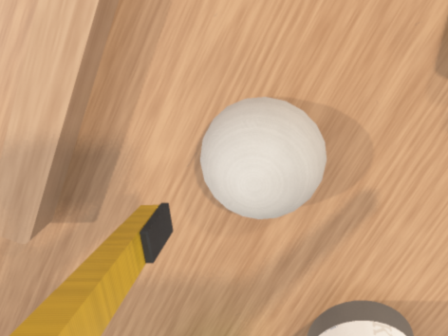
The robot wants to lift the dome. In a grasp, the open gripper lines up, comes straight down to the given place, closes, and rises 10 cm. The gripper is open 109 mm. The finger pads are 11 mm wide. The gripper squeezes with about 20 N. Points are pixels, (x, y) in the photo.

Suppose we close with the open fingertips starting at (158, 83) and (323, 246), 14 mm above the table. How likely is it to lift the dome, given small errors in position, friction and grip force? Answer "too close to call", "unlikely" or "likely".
too close to call
